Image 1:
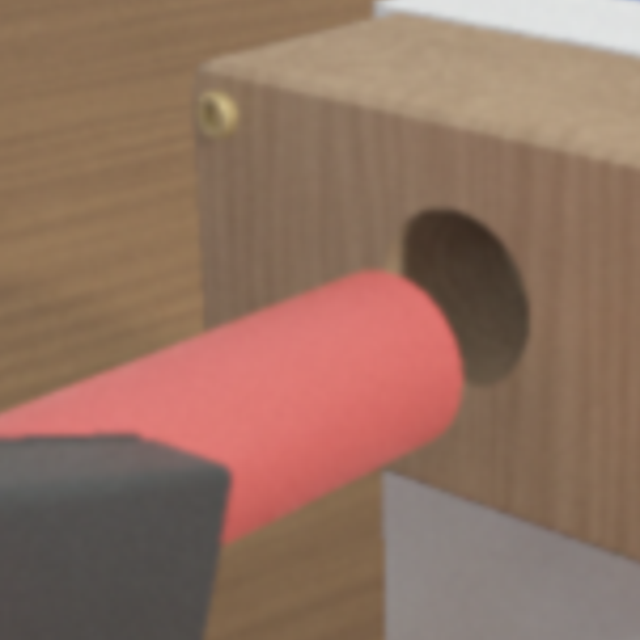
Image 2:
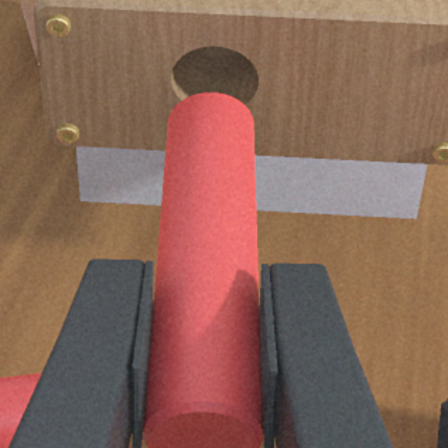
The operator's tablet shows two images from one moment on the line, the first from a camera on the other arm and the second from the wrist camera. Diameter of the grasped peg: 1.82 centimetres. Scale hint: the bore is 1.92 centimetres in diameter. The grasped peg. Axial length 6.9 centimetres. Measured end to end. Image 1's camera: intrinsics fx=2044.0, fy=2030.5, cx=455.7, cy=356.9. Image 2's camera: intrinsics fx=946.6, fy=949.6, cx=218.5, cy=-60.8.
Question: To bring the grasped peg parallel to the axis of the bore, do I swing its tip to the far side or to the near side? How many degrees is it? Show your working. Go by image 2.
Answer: Tip at [210, 121]
50 mm back along its center line: [205, 331]
If it were straight, that would be at [194, 333]
The difference has a component of 2.0 px to the near side
At about 3.68 px/mm, that's 2.0 / 3.68 = 0.5 mm
Its rear end leans asin(0.5 / 50) = 1° that way, so its tip points to the far side
Answer: Near side, 1 degree
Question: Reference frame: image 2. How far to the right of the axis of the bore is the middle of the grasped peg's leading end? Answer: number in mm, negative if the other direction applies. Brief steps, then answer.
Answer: Tip at [210, 121], bore at [214, 80]
Gap along the axis ≈ 9.0 mm
Pushed straight in, it lands at [213, 93]
Its miss has a component of 0.8 px left
Scale that way ≈ 4.58 px/mm
Offset = 0.8 / 4.58 = 0.2 mm
Answer: -0.2
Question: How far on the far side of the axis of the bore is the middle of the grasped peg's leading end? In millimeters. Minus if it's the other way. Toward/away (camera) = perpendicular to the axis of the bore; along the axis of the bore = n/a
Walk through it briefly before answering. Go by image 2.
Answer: Image 2: tip at [210, 121], bore at [214, 80]
Image 1: tip at [395, 356], bore at [455, 298]
Let g be the gap along the axis, d the offset away from image 2's camera, and s the offset to the right in image 2
s ≈ -0.2 mm
In image 2 it looks 8.6 mm out along the axis: 0.66 g + 0.75 d = 8.6
In image 1 it looks 3.0 mm across the axis (down is positive): 0.84 d + 0.53 s = 3.0
Solving: g = 8.8 mm, d = 3.7 mm
Answer: 3.7
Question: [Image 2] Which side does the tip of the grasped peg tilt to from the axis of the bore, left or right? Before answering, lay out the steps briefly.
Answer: Tip at [210, 121]
50 mm back along its center line: [205, 331]
If it were straight, that would be at [194, 333]
The difference has a component of 10.9 px right
At about 5.99 px/mm, that's 10.9 / 5.99 = 1.8 mm
Its rear end leans asin(1.8 / 50) = 2° that way, so its tip points left
Answer: Left
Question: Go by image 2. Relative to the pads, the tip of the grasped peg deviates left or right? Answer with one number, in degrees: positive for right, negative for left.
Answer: 0
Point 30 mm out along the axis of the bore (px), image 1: [243, 387]
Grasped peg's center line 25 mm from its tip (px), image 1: [218, 436]
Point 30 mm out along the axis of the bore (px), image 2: [206, 186]
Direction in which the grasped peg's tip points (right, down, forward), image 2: [0.01, -0.54, 0.84]
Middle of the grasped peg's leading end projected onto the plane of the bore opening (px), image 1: [453, 331]
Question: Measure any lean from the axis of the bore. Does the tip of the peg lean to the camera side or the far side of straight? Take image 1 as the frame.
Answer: It leans to the far side, by 2°.
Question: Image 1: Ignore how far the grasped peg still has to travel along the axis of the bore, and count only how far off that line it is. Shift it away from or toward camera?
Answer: Toward
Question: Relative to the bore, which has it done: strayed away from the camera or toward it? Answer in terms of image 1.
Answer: away
